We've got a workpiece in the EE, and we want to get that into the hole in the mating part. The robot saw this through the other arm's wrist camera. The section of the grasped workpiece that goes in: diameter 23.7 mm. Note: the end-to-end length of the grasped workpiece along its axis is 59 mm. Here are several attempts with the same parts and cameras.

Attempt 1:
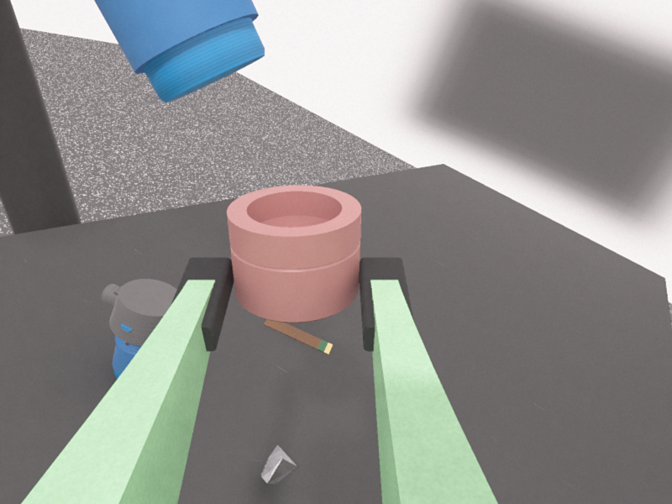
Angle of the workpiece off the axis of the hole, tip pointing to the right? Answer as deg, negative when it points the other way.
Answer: 23
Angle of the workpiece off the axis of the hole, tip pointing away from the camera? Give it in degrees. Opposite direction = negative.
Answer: -9
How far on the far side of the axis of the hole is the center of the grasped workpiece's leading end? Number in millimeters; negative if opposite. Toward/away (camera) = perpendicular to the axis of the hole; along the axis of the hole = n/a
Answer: -6.7
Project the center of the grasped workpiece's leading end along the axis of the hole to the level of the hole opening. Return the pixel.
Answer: [230, 222]
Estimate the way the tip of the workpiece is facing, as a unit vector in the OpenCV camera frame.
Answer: [0.41, 0.84, 0.35]

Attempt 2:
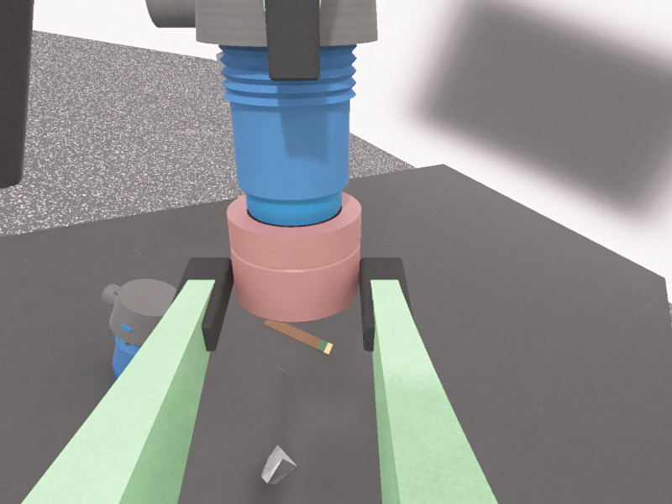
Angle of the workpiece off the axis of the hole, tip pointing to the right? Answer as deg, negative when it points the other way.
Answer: 0
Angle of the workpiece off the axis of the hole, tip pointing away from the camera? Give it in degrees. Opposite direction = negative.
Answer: 0
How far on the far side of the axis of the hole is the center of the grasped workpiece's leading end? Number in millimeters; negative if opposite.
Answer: 0.0
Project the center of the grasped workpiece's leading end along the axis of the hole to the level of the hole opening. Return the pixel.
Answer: [294, 207]
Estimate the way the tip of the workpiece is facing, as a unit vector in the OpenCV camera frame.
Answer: [0.00, 0.89, 0.46]

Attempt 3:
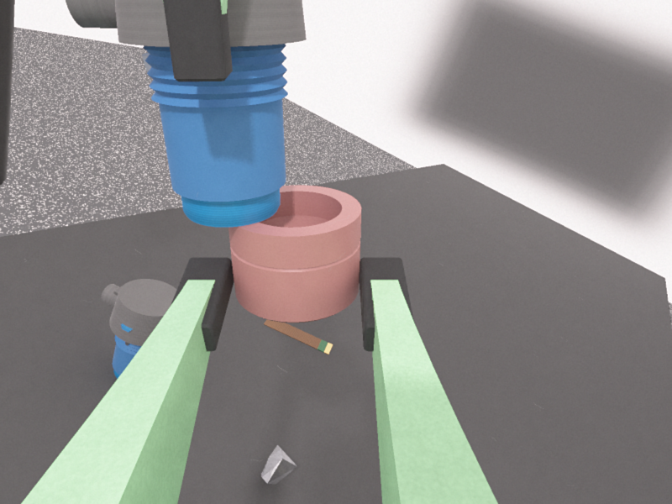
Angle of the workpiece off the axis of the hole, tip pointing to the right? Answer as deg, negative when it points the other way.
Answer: 0
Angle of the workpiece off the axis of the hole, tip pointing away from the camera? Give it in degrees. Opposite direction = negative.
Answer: 0
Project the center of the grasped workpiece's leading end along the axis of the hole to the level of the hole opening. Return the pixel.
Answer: [233, 209]
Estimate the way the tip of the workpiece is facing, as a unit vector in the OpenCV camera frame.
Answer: [0.00, 0.89, 0.46]

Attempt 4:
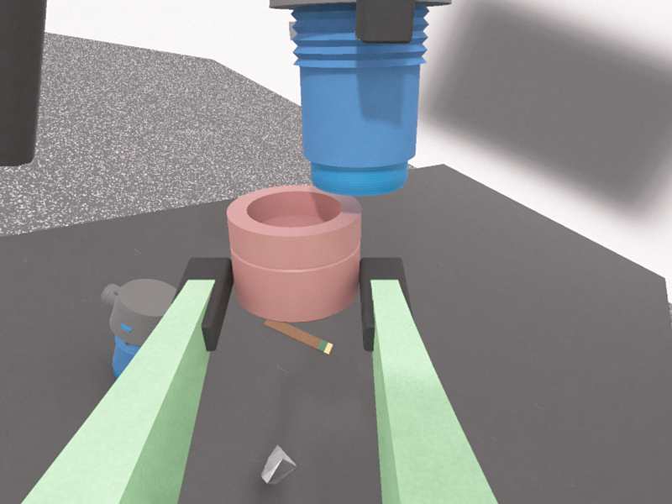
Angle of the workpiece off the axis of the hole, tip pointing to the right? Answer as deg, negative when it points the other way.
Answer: 1
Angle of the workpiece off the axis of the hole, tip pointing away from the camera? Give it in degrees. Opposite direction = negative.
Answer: -3
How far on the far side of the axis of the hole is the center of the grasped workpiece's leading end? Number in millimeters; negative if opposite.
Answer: 0.8
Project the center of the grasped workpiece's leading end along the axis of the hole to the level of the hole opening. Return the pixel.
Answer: [358, 206]
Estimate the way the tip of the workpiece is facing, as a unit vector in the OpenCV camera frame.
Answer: [0.02, 0.91, 0.41]

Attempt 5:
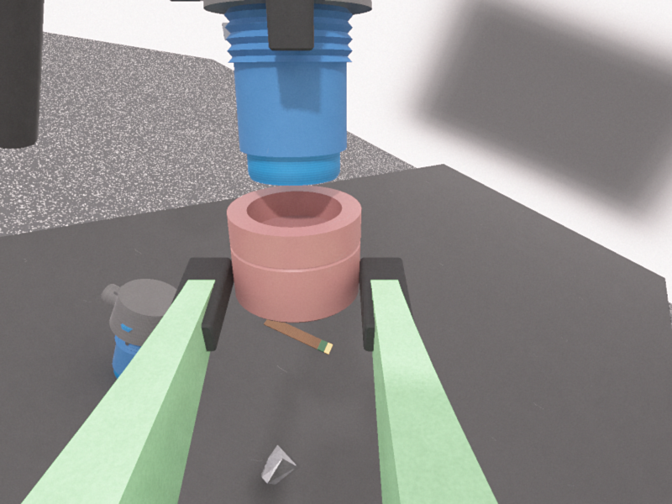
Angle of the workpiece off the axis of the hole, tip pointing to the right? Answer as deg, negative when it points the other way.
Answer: 0
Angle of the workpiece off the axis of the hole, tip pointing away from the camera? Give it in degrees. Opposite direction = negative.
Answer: -7
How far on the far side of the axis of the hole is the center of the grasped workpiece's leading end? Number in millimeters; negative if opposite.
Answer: 7.5
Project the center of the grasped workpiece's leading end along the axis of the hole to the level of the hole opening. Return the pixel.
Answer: [295, 196]
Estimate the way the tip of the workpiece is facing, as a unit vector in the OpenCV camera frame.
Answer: [0.00, 0.94, 0.35]

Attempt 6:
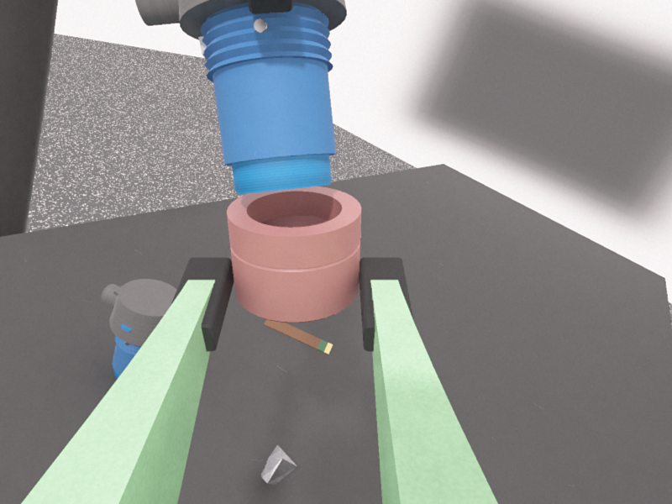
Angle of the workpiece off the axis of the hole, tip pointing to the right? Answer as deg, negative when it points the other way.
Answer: 4
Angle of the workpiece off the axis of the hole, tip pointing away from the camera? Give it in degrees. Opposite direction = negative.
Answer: -20
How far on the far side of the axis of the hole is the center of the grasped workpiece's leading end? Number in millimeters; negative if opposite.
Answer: -0.6
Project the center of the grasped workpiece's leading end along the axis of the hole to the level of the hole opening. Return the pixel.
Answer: [285, 208]
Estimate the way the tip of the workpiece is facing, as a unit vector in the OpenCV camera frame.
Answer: [0.10, 0.98, 0.14]

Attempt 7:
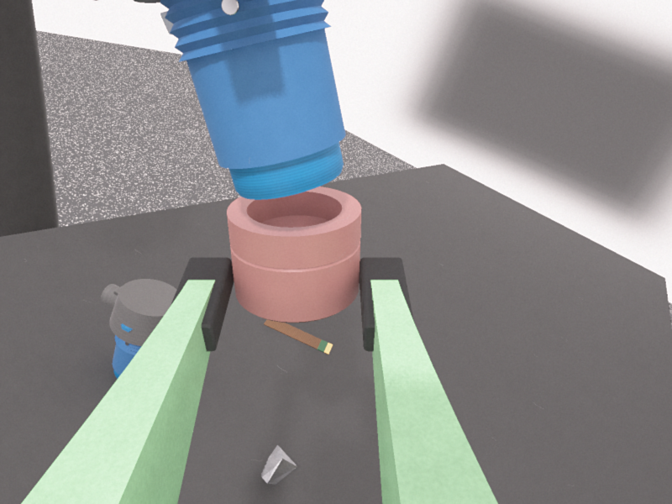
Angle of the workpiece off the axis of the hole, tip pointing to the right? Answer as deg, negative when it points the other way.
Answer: 12
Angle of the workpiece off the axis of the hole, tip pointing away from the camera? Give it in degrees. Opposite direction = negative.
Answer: -4
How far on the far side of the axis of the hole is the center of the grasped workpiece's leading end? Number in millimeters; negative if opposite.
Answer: -13.9
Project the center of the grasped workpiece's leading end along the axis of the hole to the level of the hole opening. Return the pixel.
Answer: [292, 230]
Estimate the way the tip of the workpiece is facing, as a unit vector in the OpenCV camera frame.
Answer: [0.21, 0.89, 0.41]
